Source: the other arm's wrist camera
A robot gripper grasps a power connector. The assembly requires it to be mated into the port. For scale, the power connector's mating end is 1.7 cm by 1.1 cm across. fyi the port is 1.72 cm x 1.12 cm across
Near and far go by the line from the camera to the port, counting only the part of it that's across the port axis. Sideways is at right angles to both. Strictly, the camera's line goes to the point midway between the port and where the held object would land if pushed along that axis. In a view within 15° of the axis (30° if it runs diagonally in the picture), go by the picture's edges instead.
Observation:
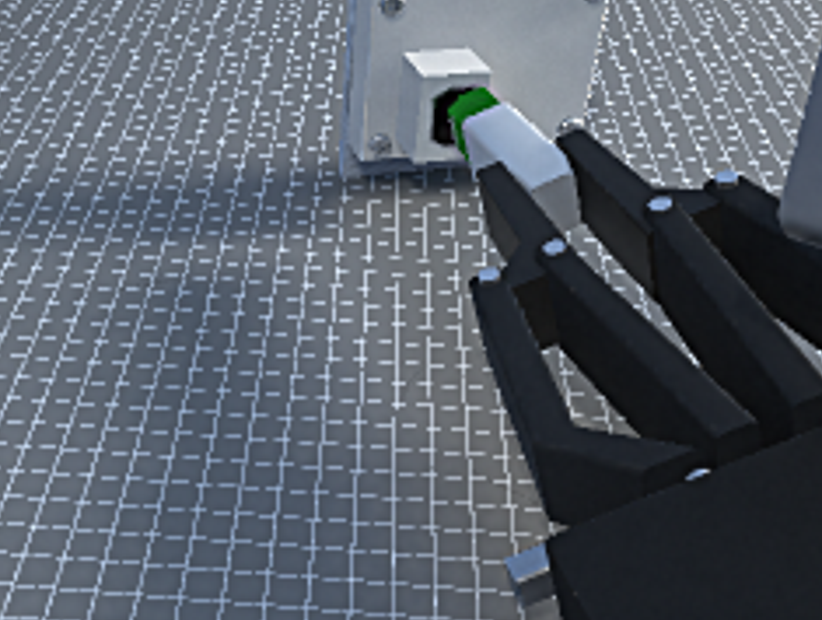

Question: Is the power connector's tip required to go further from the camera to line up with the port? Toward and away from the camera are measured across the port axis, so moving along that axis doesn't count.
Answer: yes
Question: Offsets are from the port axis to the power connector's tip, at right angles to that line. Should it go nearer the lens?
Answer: No
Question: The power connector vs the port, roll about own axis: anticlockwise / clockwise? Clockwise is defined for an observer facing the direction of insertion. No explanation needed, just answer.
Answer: anticlockwise
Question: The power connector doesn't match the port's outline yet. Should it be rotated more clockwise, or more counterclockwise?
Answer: It should be rotated more clockwise.
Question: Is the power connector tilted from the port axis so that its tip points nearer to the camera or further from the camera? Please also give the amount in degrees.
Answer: 0°
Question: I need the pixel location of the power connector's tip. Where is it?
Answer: (469, 121)
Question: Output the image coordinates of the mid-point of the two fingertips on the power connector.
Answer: (534, 183)
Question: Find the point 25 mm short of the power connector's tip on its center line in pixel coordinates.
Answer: (507, 158)
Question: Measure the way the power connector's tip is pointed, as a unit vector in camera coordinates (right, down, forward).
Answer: [-0.26, -0.59, 0.76]
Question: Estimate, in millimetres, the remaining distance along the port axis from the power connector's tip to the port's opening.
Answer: 13.0 mm
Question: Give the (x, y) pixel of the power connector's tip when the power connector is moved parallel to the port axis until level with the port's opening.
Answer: (453, 101)
